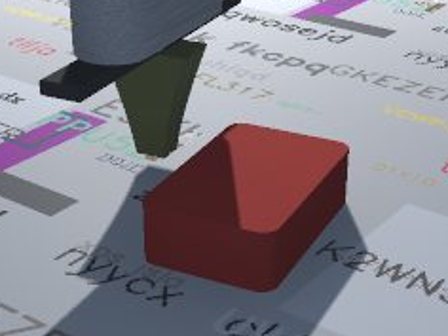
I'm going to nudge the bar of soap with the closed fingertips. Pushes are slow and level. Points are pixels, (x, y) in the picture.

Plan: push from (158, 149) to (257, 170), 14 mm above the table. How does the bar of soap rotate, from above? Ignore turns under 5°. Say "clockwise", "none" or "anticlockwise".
clockwise

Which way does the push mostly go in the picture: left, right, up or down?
right
